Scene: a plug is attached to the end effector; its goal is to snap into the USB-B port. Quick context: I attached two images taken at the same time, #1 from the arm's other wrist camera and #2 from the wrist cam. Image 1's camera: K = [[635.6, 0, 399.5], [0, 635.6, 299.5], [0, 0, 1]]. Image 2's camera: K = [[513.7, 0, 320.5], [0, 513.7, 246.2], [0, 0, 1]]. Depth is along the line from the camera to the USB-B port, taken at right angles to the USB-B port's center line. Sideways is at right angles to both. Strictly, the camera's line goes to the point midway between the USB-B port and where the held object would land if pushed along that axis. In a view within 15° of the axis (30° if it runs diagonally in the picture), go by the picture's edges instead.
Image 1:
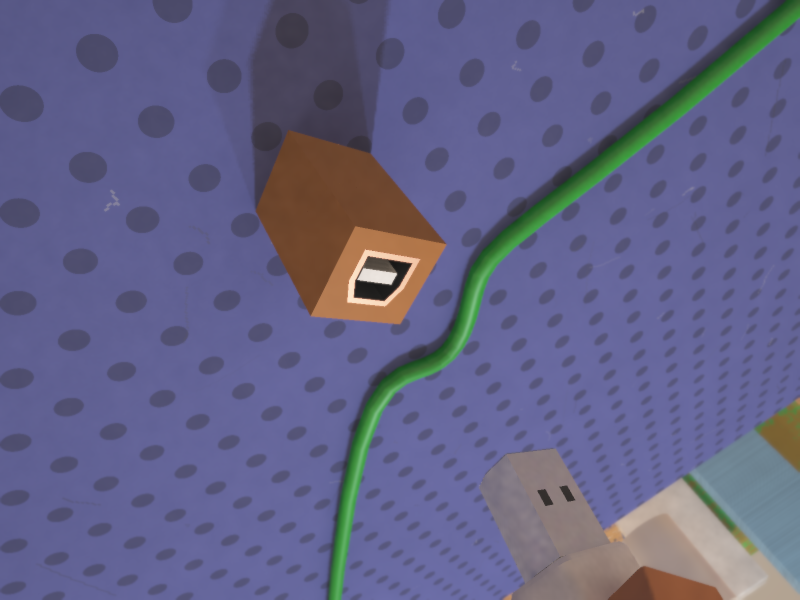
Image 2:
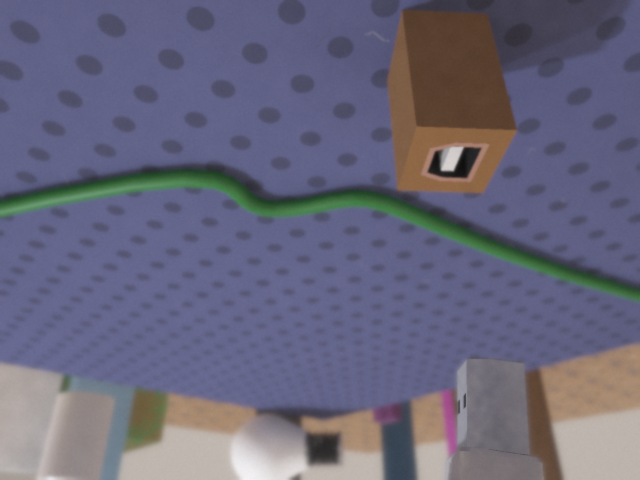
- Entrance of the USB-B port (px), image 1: (379, 279)
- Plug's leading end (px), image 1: (512, 466)
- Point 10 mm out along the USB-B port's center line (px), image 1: (408, 322)
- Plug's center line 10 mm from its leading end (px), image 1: (556, 549)
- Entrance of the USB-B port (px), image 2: (452, 162)
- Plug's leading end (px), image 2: (488, 367)
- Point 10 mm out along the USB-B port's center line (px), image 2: (460, 210)
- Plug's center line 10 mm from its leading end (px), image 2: (489, 441)
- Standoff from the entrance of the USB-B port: 36.1 mm
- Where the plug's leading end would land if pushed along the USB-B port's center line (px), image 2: (454, 164)
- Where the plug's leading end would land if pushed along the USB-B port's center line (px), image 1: (383, 277)
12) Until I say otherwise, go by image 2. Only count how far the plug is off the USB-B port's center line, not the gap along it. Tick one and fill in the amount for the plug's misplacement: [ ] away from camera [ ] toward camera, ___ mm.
Away from camera, 0.6 mm
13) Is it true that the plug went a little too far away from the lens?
Yes
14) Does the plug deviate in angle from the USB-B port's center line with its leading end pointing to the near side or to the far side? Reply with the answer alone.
Far side
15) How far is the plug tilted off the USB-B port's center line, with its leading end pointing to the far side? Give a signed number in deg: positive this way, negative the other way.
+3
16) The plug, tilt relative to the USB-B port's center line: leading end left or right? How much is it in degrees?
Right, 8°
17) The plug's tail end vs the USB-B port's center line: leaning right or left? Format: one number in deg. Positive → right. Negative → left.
-8
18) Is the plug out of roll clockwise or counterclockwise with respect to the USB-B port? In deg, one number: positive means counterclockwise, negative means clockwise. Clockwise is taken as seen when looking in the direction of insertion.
+3
